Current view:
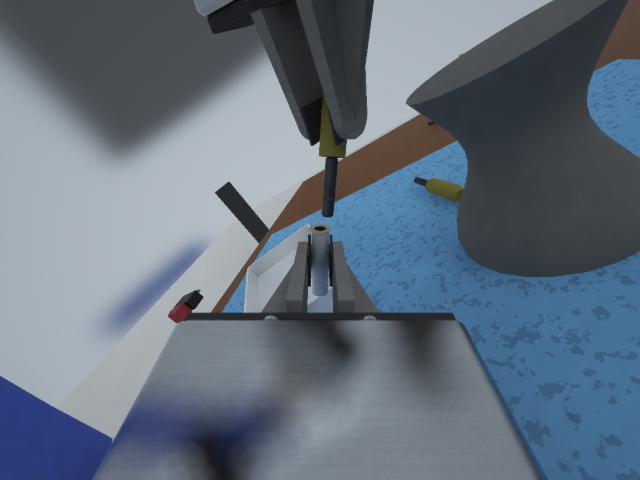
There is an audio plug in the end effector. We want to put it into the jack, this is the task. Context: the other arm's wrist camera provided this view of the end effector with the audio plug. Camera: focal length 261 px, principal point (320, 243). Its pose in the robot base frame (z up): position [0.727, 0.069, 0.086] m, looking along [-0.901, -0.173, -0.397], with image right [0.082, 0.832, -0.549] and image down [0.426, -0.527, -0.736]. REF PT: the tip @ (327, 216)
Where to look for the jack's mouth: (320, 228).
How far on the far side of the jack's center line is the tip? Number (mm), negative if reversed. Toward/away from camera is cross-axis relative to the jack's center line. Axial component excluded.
0.4

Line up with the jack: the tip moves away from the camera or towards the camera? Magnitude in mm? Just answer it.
towards, 0.4 mm

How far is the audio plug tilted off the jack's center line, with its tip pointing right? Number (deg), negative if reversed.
-4

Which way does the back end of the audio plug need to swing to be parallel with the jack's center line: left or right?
left

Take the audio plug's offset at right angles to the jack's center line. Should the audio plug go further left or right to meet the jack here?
left

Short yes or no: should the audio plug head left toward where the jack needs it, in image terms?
Yes

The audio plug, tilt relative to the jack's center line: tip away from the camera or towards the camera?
towards

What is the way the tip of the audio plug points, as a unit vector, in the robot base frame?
[0.17, -0.61, -0.77]

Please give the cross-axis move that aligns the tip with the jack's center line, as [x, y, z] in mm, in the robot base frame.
[0.0, -3.1, 2.1]

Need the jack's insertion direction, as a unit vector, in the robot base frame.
[0.00, -0.55, -0.83]
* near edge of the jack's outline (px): (320, 230)
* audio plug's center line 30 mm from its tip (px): (332, 156)
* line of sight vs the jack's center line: 68°
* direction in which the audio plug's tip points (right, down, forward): [-0.07, 0.96, 0.26]
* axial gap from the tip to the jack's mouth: 6.6 mm
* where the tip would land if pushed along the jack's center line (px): (327, 228)
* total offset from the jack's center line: 3.8 mm
